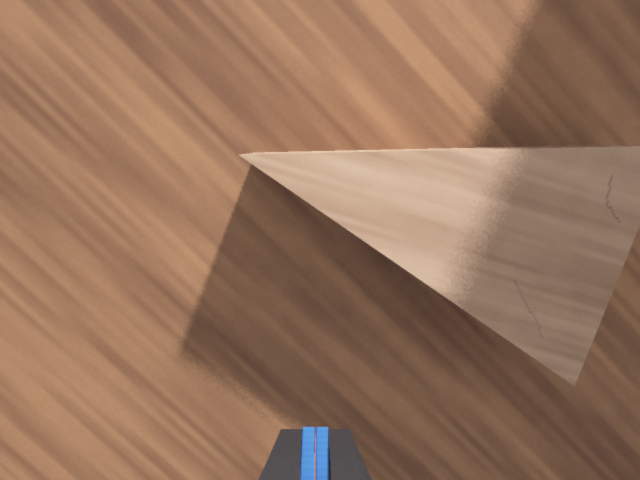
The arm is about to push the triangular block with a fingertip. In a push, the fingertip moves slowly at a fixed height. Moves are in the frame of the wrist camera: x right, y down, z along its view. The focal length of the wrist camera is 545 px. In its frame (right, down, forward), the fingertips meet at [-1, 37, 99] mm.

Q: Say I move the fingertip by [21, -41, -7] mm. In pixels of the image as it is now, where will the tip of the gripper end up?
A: [441, 216]

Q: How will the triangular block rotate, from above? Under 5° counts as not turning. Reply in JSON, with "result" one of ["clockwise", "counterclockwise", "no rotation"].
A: {"result": "clockwise"}
